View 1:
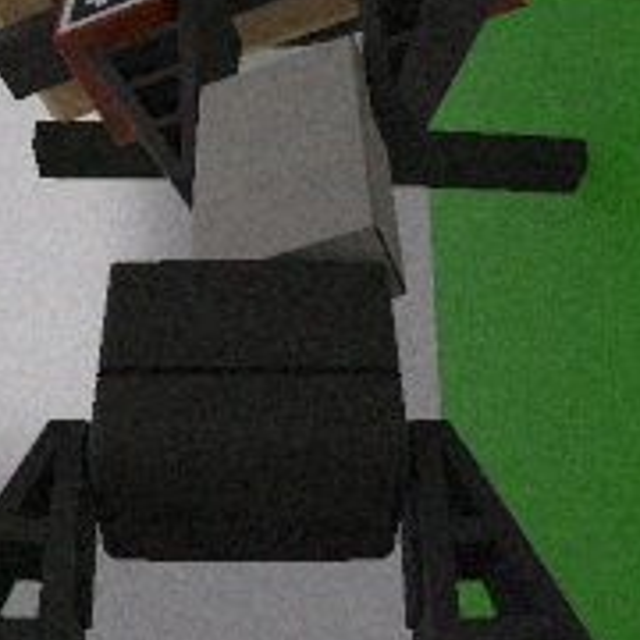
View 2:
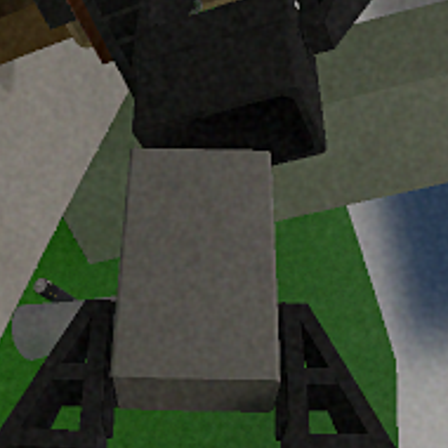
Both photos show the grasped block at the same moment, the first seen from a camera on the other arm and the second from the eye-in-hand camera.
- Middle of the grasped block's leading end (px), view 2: (200, 171)
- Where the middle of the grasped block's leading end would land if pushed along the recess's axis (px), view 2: (200, 149)
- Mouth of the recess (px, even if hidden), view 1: (248, 318)
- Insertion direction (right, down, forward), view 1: [0.00, 0.72, -0.69]
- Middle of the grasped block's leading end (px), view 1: (297, 288)
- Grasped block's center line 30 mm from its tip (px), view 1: (291, 120)
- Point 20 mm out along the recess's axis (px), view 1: (248, 193)
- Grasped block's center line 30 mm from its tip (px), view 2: (195, 351)
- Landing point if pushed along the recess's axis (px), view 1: (299, 318)
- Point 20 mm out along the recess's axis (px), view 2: (232, 250)
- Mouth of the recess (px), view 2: (230, 141)

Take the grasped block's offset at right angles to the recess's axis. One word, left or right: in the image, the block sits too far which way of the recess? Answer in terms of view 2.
left

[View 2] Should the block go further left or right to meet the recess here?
right
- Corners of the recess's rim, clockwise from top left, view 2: (141, 133), (291, 92), (317, 150), (177, 185)

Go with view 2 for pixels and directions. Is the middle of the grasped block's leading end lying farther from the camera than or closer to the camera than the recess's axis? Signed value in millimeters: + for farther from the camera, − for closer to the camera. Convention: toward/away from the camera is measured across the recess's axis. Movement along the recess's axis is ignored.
+1.9
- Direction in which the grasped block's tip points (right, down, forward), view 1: [0.00, 0.72, -0.69]

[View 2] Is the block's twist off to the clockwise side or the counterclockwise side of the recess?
clockwise

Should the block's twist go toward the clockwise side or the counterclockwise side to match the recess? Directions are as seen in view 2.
counterclockwise
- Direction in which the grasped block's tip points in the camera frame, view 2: [0.03, -0.83, 0.55]
